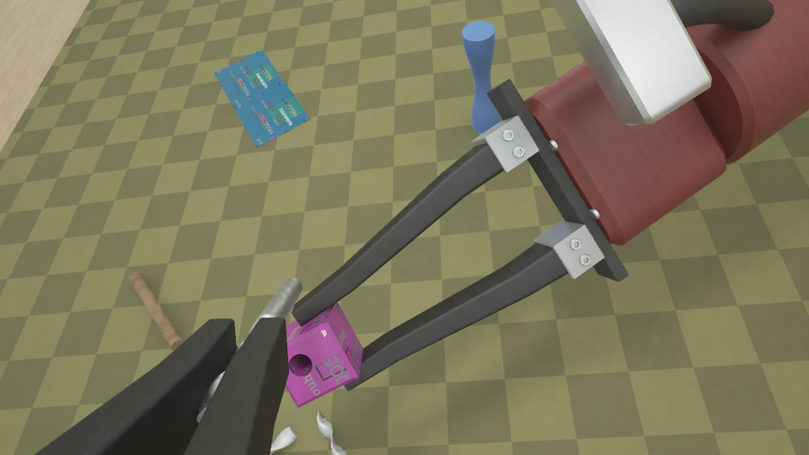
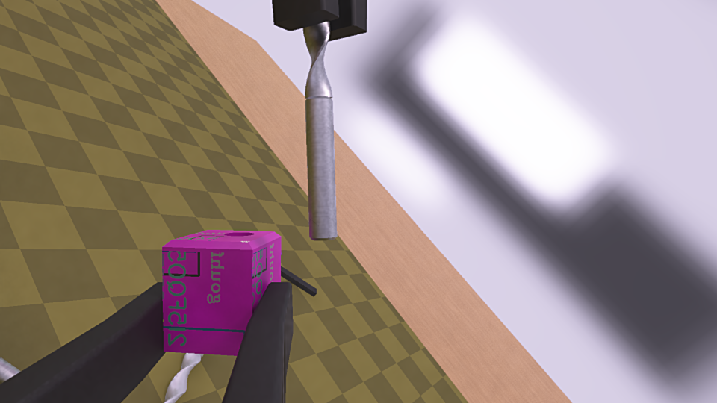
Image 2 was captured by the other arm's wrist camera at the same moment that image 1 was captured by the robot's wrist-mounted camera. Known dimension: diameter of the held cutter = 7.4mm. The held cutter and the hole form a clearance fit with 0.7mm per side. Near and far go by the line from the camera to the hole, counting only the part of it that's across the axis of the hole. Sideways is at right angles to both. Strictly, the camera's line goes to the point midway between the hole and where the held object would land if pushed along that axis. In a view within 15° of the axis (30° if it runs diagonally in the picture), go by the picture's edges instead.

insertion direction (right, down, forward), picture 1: [-0.02, -0.14, 0.99]
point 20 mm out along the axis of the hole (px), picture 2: (239, 167)
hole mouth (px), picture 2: (239, 234)
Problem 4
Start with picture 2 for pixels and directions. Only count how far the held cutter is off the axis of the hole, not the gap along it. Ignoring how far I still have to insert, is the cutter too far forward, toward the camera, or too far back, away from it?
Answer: It's too far forward.
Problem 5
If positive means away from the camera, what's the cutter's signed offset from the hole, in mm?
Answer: -20.0 mm
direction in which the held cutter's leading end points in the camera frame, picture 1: [-0.02, -0.19, 0.98]
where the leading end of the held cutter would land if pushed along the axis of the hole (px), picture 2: (323, 243)
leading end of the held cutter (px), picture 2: (323, 239)
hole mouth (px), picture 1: (300, 365)
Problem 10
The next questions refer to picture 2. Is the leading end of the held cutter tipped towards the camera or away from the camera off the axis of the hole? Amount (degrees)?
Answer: towards, 2°
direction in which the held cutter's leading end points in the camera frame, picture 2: [0.03, 1.00, 0.01]
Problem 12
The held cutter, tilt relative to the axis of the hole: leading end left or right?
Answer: right
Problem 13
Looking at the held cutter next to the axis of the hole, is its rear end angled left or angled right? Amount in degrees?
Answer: left, 2°
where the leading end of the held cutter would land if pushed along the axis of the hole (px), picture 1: (293, 285)
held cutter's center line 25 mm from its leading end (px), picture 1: (276, 311)
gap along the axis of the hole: 1.0 mm
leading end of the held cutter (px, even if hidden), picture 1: (292, 286)
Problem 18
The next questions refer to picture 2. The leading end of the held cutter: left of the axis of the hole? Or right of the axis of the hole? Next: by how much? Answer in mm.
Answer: right, 23.5 mm
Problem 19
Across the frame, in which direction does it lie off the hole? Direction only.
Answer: right
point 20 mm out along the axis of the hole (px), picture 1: (289, 389)
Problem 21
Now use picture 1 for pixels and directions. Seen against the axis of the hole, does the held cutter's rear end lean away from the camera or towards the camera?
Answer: away
